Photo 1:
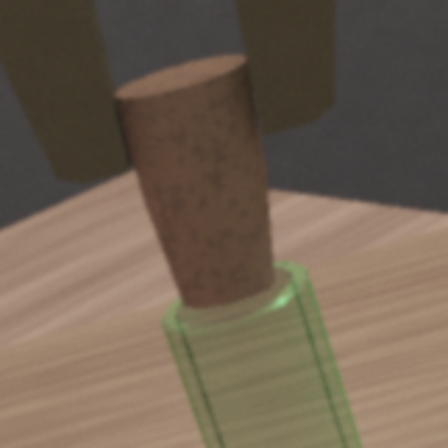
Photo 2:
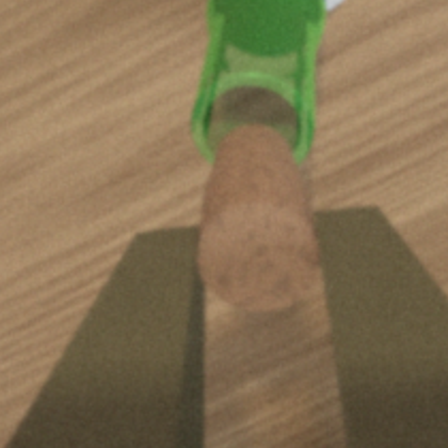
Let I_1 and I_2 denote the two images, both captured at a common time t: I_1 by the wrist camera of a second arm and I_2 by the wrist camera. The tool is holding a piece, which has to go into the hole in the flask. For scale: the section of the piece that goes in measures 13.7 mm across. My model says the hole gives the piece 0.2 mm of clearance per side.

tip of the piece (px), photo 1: (228, 291)
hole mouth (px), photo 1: (232, 295)
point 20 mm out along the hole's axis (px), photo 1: (177, 130)
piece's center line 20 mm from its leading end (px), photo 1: (188, 114)
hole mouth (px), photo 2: (251, 129)
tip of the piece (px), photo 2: (253, 158)
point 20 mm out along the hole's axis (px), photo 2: (241, 214)
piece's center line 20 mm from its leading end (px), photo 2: (257, 238)
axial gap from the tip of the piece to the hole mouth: 1.9 mm
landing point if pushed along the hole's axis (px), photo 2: (254, 151)
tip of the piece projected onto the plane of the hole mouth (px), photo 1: (233, 305)
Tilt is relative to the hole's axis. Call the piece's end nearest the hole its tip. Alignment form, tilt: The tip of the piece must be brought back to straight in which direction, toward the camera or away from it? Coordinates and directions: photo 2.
The tip must be brought back 4.8° toward the camera.
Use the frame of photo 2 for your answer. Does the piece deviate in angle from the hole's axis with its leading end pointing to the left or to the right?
left
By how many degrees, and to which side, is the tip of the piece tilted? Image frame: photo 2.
4.3° to the left
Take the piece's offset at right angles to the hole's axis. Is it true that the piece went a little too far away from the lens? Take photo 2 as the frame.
Yes
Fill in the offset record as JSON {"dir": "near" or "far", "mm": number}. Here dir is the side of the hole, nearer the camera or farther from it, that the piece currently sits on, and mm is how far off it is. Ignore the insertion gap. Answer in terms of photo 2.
{"dir": "far", "mm": 3.5}
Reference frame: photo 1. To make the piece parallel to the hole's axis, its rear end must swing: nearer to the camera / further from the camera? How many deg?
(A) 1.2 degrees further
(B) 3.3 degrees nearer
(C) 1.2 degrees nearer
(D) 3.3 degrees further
B
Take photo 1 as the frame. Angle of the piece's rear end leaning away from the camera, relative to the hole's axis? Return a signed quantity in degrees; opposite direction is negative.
3.3
